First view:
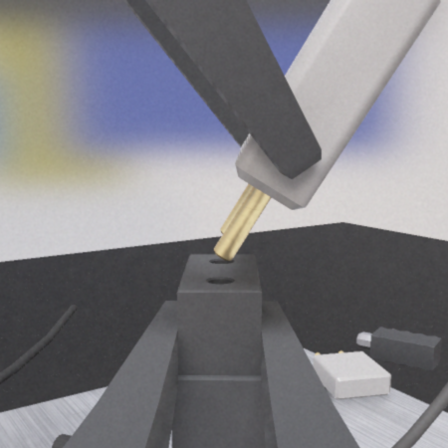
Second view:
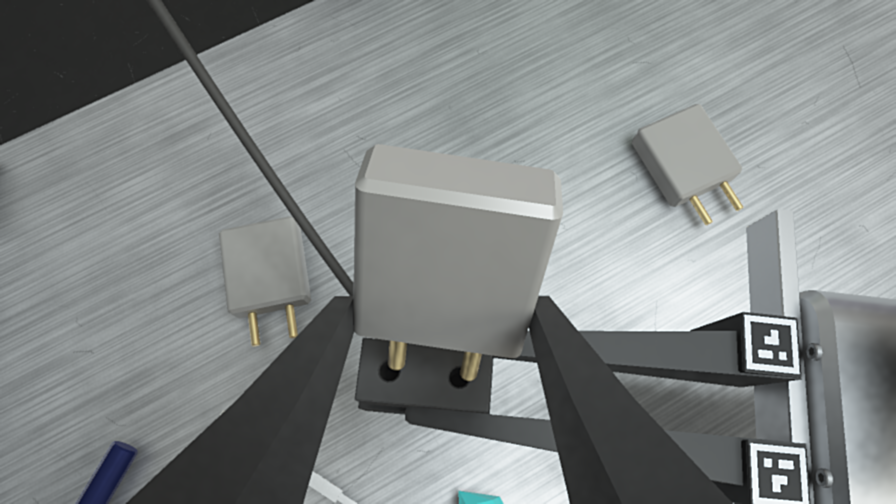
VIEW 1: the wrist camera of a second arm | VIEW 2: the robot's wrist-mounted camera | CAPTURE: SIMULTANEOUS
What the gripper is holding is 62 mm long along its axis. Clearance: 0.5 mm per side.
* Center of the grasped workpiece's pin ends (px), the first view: x=224, y=245
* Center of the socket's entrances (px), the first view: x=221, y=270
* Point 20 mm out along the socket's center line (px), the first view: x=220, y=182
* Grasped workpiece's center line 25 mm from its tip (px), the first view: x=285, y=148
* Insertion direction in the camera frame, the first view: [0.01, 0.98, 0.20]
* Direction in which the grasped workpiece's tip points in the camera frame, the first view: [-0.51, 0.82, 0.25]
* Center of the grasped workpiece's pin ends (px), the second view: x=432, y=369
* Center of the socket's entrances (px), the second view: x=424, y=374
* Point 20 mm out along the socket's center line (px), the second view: x=420, y=365
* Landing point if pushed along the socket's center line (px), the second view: x=433, y=371
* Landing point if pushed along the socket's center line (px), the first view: x=224, y=272

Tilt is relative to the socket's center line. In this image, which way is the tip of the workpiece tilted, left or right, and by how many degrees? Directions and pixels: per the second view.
Left, 7 degrees

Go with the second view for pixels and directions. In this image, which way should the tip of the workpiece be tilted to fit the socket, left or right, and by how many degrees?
Right, 7 degrees

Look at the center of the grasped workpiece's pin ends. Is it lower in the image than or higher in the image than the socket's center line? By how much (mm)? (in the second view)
0.6 mm higher

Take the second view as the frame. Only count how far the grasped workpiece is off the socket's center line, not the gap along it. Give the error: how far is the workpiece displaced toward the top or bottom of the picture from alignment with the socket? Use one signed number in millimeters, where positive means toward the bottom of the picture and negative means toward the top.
-0.6 mm

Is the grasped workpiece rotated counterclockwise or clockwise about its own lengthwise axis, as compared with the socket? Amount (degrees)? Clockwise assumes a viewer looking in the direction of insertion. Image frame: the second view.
2° clockwise

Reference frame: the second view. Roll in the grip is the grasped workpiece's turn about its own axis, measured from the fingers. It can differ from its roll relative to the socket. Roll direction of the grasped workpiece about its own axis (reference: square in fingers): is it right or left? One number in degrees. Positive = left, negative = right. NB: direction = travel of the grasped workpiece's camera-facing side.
+5

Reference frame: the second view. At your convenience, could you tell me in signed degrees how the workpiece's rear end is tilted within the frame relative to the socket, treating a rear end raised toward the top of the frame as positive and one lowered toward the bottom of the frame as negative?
+31°

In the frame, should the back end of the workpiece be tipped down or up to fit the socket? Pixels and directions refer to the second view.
down

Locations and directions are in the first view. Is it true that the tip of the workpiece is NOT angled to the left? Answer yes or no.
no

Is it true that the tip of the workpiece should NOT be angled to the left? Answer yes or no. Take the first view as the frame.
yes
